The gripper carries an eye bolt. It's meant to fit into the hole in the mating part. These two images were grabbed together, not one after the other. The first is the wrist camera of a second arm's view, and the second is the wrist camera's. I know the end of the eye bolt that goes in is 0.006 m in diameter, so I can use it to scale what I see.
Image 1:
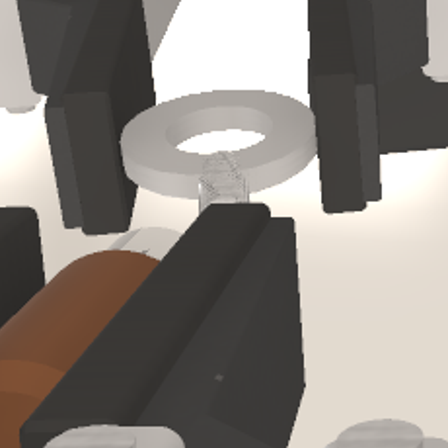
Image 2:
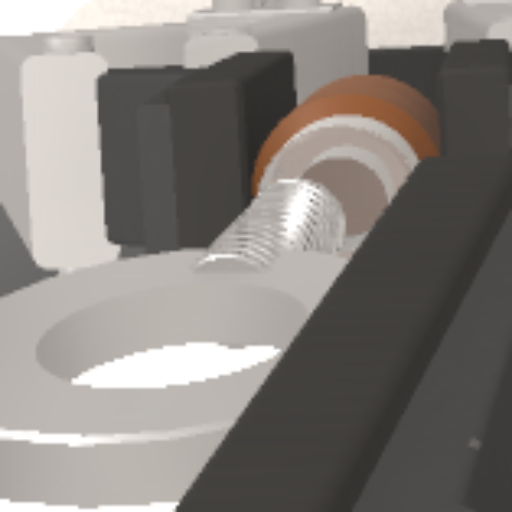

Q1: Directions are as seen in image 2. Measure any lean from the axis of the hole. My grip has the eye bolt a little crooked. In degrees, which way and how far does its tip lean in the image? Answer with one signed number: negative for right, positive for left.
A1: -13°

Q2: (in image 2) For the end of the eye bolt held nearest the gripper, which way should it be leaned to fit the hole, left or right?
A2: right

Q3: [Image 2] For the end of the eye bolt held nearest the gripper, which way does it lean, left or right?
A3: left

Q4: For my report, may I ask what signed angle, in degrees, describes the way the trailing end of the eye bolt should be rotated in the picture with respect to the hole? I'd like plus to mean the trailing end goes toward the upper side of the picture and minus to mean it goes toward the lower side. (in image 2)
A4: +13°

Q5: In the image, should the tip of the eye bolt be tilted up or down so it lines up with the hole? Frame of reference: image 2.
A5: down

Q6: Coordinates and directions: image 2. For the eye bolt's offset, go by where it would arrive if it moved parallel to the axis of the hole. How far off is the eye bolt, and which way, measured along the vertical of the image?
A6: 2.4 mm toward the top

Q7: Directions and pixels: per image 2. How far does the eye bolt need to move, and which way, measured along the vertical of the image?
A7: 2.4 mm toward the bottom

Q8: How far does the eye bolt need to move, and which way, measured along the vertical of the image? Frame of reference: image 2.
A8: 2.4 mm toward the bottom
